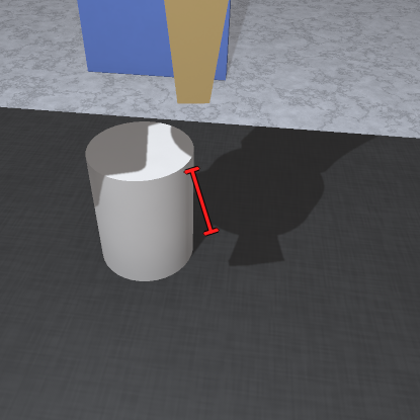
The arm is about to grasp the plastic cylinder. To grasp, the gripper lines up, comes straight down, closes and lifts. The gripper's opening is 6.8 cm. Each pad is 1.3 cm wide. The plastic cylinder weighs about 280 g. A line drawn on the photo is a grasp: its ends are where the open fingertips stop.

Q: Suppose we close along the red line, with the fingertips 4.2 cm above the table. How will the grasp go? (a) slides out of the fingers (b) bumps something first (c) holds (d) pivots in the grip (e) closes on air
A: a
